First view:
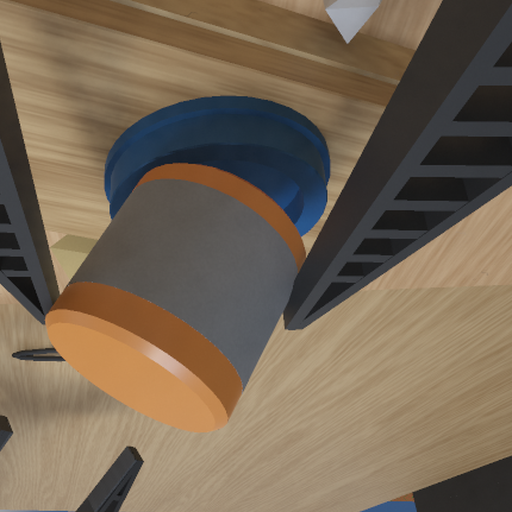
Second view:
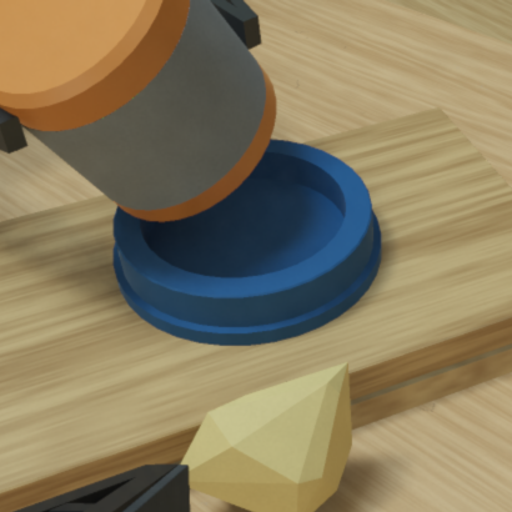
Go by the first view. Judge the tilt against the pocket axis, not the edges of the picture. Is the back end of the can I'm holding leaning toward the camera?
Yes.

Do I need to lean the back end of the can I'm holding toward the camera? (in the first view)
No.

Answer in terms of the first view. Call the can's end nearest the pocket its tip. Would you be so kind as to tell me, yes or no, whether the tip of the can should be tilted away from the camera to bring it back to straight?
No

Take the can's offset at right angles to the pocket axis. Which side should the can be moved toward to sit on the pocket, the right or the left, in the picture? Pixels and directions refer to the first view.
left

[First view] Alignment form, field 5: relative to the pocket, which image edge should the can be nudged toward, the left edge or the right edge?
Left edge

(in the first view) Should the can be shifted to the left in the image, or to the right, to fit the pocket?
It should be shifted to the left.

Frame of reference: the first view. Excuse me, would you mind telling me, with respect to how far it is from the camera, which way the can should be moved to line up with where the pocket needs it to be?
Farther from the camera

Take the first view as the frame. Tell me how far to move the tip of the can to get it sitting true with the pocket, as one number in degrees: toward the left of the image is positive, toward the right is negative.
27.9°
